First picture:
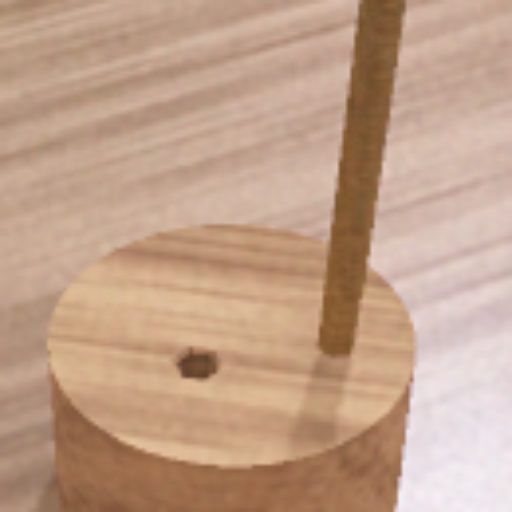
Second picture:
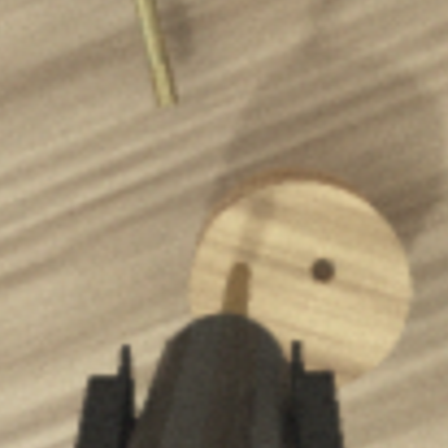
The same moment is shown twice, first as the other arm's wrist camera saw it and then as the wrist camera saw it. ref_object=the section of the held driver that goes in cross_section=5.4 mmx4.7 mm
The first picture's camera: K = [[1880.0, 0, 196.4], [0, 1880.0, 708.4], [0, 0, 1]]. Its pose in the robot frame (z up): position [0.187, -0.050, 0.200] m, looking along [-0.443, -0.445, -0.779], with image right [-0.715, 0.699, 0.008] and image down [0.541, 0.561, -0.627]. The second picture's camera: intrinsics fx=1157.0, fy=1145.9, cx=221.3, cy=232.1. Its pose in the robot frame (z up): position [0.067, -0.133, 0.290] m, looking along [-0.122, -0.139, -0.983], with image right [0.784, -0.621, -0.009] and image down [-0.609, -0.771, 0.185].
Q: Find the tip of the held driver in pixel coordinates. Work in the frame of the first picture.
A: (335, 347)

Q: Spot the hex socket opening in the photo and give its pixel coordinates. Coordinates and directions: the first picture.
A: (197, 363)

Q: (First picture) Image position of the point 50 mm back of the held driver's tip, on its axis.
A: (380, 18)

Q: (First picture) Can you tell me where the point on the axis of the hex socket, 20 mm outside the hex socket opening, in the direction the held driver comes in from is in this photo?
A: (198, 244)

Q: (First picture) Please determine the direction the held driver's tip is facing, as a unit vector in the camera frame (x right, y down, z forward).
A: [-0.05, 0.62, 0.78]

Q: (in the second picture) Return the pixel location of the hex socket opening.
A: (323, 270)

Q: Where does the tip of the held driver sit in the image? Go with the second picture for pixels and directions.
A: (240, 272)

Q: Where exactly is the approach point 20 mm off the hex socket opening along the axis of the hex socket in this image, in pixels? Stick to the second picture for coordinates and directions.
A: (330, 290)

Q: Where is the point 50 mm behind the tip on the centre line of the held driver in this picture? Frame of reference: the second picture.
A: (231, 326)

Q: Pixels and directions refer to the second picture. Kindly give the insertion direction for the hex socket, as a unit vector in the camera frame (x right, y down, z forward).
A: [0.01, -0.18, 0.98]

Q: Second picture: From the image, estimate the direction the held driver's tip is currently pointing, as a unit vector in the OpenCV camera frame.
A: [0.05, -0.17, 0.98]

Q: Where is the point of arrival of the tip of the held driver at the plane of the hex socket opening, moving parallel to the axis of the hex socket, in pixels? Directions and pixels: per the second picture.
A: (240, 271)

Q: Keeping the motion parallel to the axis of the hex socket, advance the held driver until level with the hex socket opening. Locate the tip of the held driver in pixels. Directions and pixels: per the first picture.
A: (335, 353)

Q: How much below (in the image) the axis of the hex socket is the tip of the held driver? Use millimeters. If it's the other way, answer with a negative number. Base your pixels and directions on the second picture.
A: 0

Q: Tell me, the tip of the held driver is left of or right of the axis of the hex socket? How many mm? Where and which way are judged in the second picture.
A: Left, 19 mm

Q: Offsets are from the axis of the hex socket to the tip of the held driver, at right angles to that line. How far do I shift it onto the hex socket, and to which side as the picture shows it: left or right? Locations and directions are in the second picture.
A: 19 mm to the right

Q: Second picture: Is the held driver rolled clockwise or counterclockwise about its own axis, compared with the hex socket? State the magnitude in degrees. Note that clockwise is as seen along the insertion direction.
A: Can't tell exactly from this view: somewhere between 8.0° counterclockwise and 44.0° counterclockwise. I'd look again from closer, or from another side.

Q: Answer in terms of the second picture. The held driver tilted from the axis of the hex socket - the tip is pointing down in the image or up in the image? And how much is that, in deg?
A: Down, 0.7°

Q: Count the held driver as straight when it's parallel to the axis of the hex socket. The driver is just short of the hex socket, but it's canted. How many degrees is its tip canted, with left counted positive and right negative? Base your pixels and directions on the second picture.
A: -2.2°

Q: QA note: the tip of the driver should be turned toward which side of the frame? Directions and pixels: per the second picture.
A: Left
